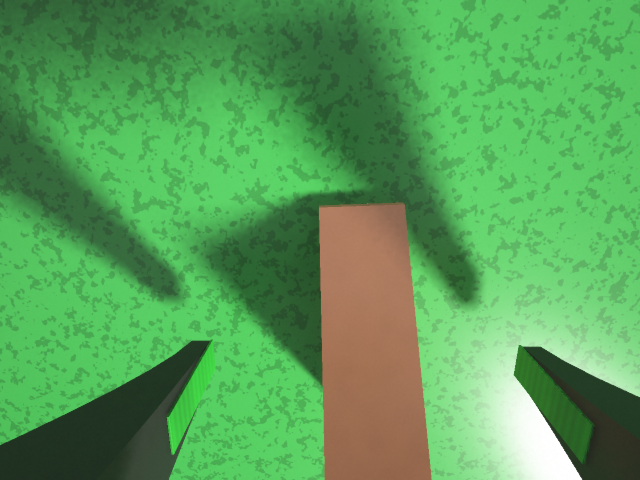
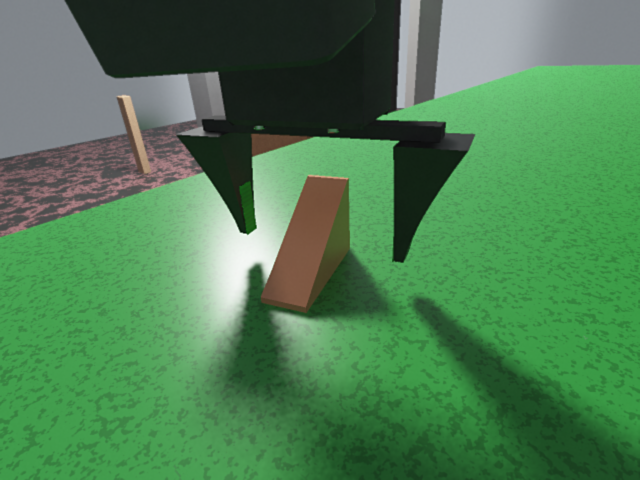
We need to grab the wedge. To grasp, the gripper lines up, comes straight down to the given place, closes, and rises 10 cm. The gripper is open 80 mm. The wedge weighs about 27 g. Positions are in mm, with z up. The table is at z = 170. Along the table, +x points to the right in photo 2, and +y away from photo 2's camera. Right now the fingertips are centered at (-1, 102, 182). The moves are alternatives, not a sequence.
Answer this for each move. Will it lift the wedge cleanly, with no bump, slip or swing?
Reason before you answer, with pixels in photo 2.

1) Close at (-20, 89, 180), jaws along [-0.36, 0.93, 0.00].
Open fingertips: (260, 228) and (306, 309)
Their height above the table: 10 mm
Way in: clear.
The fingers overlap it by 10 mm from their tips.
They meet a corner or a slope.
That's too steep for friction to hold.
Answer: No.

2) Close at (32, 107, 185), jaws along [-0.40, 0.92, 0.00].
Open fingertips: (346, 204) and (431, 266)
Their height above the table: 15 mm
Way in: clear.
Between the pads: nothing. They close 6 mm to the side of it.
Answer: No.

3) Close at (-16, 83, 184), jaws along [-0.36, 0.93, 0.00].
Open fingertips: (264, 226) and (314, 310)
Their height above the table: 14 mm
Way in: clear.
The fingers overlap it by 7 mm from their tips.
They meet a corner or a slope.
That's too steep for friction to hold.
Answer: No.

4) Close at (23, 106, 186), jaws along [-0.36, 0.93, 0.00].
Open fingertips: (334, 204) and (409, 268)
Their height above the table: 16 mm
Way in: clear.
The fingers overlap it by 25 mm from their tips.
They only catch its edge, so the first finger pushes it aside.
Answer: No.

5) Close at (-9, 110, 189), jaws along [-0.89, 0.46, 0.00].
Open fingertips: (241, 213) and (376, 238)
Their height above the table: 19 mm
Way in: clear.
The fingers overlap it by 15 mm from their tips.
Width at the pads: 22 mm
Once gripped, the pads press on it head-on.
Weight: about 27 g
Center of mass: (315, 240), 4 mm horizontally from the middle of where it's gripped
The pads can hold that.
Answer: Yes.

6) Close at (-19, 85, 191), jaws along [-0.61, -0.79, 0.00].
Open fingertips: (206, 287) and (330, 213)
Their height above the table: 21 mm
Way in: a finger hits the wedge at (322, 177).
Answer: No.

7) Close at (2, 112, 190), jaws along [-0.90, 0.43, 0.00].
Open fingertips: (259, 212) and (399, 233)
Their height above the table: 20 mm
Way in: clear.
The fingers overlap it by 19 mm from their tips.
Width at the pads: 22 mm
Once gripped, the pads press on it head-on.
Weight: about 27 g
Center of mass: (315, 240), 11 mm horizontally from the middle of where it's gripped
The pads can hold that.
Answer: Yes.

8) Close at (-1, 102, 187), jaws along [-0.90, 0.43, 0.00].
Open fingertips: (252, 222) and (396, 246)
Their height above the table: 17 mm
Way in: clear.
The fingers overlap it by 15 mm from their tips.
Width at the pads: 22 mm
Once gripped, the pads press on it head-on.
Weight: about 27 g
Center of mass: (315, 240), 2 mm horizontally from the middle of where it's gripped
The pads can hold that.
Answer: Yes.
